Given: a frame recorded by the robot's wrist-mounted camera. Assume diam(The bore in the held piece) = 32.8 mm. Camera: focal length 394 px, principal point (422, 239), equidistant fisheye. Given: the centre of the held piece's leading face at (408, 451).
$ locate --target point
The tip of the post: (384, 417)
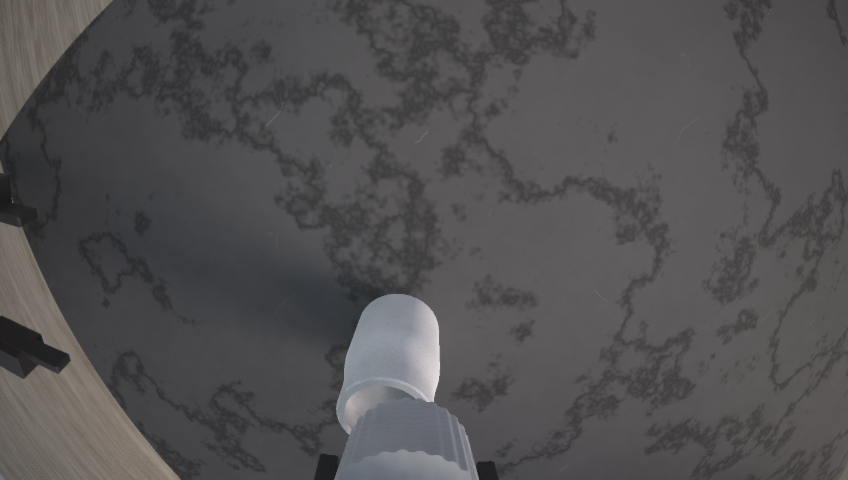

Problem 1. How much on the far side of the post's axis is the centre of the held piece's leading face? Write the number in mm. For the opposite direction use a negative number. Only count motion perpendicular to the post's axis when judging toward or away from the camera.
1.6
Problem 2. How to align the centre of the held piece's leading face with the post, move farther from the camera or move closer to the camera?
closer
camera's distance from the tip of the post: 13.2 cm
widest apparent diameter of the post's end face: 95 px
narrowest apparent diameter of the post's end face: 68 px
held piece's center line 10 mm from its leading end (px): (407, 468)
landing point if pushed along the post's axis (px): (410, 423)
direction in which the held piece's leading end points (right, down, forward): [-0.01, 0.01, 1.00]
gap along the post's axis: 12.7 mm
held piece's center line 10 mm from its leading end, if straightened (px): (406, 475)
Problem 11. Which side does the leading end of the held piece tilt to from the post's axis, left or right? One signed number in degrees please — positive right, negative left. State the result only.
0
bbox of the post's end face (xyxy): [338, 380, 431, 449]
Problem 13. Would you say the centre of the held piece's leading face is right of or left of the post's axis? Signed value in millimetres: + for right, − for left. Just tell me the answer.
8.7
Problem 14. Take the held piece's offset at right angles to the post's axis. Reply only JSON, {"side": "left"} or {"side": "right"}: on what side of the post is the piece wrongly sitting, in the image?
{"side": "right"}
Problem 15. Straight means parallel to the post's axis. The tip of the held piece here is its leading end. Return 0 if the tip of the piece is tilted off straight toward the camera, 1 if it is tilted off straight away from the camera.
1
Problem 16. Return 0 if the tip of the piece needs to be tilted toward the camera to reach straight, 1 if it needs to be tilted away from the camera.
0
